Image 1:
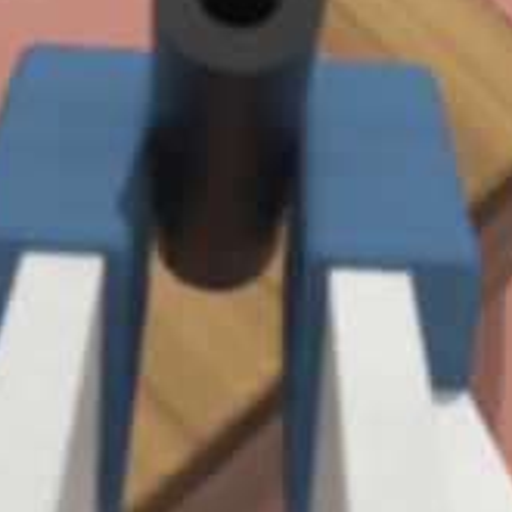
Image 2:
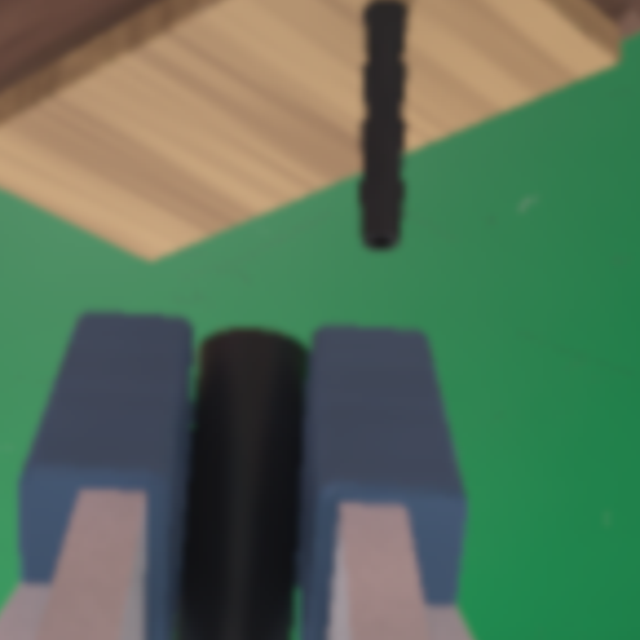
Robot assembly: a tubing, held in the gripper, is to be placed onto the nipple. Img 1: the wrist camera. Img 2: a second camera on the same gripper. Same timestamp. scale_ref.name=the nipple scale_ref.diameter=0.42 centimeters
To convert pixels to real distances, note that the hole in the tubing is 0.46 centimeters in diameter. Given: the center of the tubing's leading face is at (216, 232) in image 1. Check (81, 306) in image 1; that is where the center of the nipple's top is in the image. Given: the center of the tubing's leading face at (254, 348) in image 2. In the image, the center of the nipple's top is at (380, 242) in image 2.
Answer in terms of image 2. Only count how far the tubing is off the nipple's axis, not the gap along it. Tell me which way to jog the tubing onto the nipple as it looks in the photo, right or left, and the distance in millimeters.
Right, 10 millimeters
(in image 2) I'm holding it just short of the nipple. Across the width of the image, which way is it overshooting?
To the left.
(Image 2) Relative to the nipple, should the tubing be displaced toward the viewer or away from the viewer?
Toward the viewer
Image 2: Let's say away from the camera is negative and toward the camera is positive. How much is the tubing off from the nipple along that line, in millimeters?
-3 mm
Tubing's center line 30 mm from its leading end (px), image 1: (232, 61)
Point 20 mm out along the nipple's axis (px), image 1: (65, 223)
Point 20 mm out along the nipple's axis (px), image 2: (375, 466)
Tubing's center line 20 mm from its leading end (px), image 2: (237, 579)
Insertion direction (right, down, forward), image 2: [0.04, -0.93, 0.36]
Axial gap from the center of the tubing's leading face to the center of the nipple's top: 9 mm
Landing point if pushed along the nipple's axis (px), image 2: (259, 255)
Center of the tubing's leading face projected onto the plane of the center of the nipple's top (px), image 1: (214, 267)
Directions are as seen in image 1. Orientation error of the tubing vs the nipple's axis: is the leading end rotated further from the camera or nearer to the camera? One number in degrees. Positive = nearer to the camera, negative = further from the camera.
+1.0
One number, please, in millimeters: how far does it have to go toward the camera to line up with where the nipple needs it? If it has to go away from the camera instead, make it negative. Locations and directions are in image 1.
+2 mm
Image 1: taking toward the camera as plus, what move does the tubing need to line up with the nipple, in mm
+2 mm
